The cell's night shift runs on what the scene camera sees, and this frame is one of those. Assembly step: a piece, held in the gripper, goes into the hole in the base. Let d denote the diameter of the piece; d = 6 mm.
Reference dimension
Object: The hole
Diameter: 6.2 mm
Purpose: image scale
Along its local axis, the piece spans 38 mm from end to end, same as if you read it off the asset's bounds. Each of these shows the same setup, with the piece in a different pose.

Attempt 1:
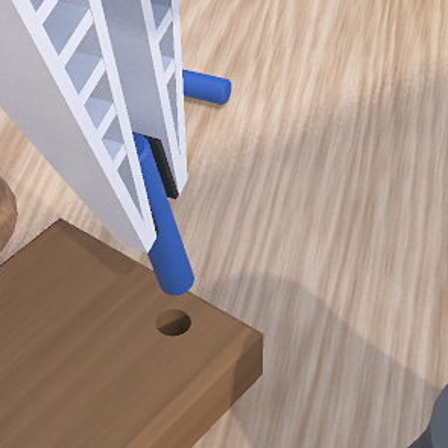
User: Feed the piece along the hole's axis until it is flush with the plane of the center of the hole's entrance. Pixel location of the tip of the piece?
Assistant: (179, 324)

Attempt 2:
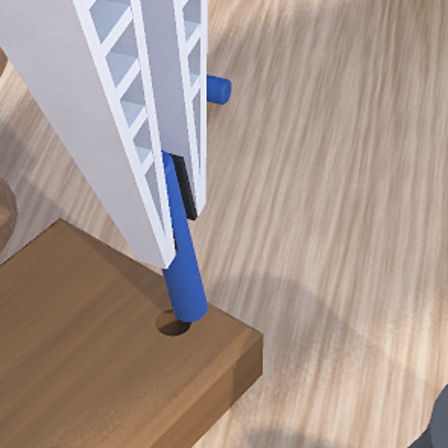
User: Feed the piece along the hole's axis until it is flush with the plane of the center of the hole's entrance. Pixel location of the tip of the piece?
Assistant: (191, 320)

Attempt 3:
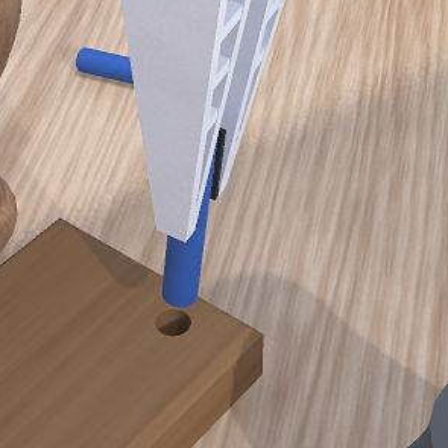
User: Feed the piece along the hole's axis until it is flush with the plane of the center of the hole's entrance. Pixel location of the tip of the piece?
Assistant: (181, 332)

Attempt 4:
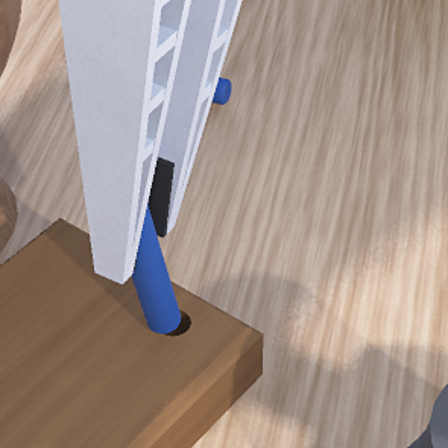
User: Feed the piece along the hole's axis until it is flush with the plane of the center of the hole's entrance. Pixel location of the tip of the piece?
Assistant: (164, 326)

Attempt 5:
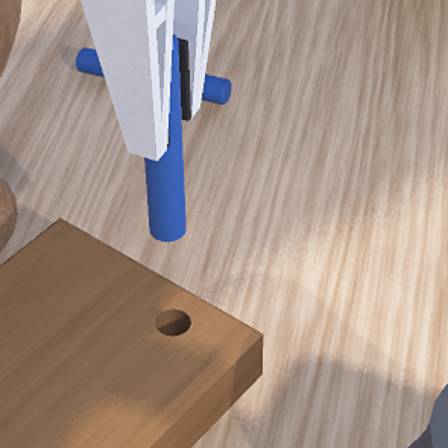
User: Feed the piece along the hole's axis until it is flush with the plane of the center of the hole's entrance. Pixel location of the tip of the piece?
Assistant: (173, 322)

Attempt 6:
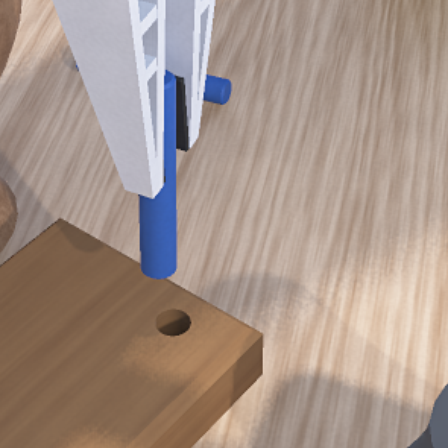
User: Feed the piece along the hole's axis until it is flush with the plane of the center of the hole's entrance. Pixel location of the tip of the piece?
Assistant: (162, 326)

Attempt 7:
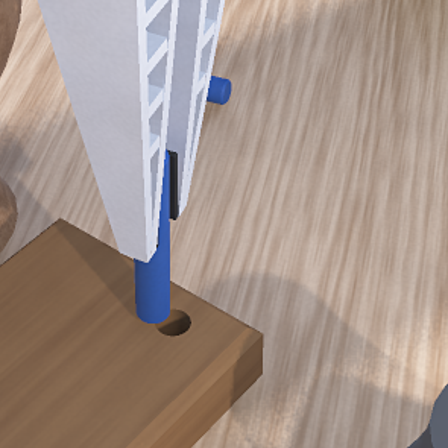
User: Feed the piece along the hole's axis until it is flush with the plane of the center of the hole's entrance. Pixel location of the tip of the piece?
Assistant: (153, 316)

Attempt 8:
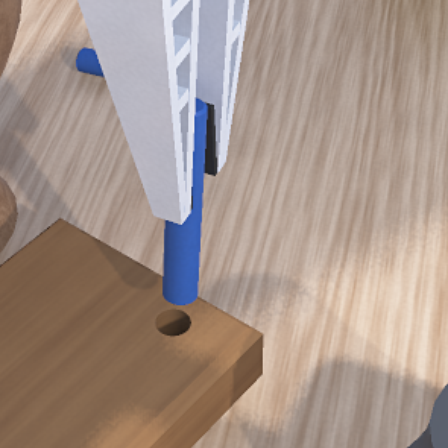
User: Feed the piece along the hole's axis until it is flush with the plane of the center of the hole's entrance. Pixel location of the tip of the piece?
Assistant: (181, 324)
